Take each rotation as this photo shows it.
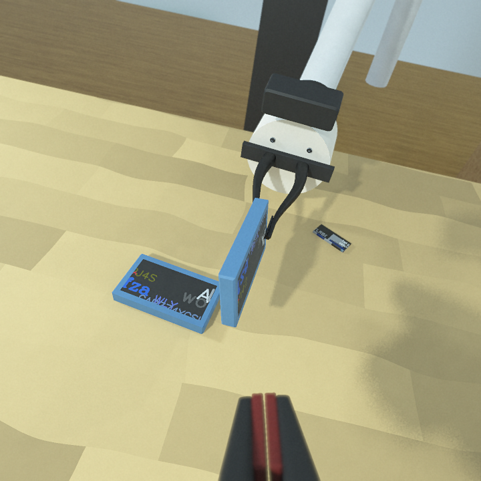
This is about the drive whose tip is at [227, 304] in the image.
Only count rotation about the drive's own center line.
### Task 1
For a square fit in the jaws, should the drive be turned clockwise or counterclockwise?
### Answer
Clockwise
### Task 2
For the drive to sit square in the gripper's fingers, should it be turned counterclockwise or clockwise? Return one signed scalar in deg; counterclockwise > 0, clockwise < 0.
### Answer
-9
